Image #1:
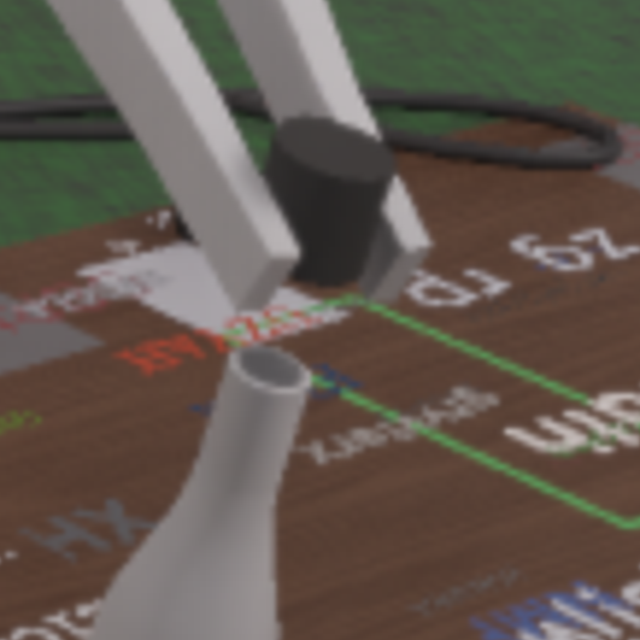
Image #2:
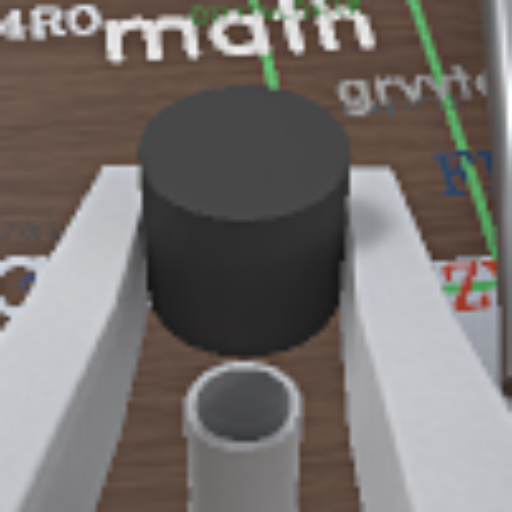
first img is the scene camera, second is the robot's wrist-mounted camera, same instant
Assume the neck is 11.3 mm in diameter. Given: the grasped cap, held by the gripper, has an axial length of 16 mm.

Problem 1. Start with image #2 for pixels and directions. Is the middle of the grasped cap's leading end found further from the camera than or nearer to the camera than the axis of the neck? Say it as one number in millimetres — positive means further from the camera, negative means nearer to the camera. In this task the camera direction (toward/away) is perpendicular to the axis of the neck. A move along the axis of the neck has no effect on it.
-0.4

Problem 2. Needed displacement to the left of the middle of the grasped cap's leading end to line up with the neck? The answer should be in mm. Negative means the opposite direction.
0.0

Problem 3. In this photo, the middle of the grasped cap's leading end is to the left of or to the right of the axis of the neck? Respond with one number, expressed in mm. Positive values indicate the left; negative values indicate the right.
0.0

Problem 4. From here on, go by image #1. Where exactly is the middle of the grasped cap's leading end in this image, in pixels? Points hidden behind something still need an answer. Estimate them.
[303, 254]

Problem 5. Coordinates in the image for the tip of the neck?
[270, 367]

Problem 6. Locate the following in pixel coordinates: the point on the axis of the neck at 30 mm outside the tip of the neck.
[332, 166]

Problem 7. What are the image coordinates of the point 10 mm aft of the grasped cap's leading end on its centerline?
[324, 186]

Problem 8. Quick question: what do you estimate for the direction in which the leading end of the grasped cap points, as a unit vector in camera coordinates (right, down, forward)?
[-0.27, 0.93, 0.24]

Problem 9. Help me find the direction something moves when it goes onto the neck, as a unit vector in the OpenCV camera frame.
[-0.27, 0.93, 0.24]

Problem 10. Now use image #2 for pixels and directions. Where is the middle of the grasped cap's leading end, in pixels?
[244, 288]

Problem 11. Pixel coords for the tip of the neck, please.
[243, 404]

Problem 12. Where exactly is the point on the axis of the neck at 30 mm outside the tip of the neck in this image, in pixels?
[244, 169]

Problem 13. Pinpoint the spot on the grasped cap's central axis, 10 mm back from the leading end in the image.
[244, 202]

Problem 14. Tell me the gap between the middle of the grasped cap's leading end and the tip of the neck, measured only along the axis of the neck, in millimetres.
16.8

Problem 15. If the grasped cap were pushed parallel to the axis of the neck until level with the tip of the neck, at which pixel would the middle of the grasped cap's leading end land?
[243, 407]

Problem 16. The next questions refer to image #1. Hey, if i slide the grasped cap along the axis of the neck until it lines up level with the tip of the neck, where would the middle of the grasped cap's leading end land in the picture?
[268, 366]
